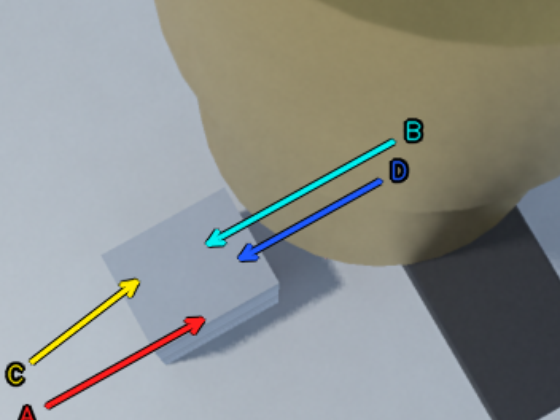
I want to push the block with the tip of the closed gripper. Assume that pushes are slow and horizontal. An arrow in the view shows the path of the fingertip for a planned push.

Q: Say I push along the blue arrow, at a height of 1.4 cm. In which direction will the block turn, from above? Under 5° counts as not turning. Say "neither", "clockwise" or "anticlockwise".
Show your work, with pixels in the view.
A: The push goes from (379, 181) to (241, 258).
In the view, it goes mostly left.
The center of mass is at (193, 280).
The push's line passes through the center of mass.
Pushing left, through the center of mass, slides it with almost no turn.
Answer: neither
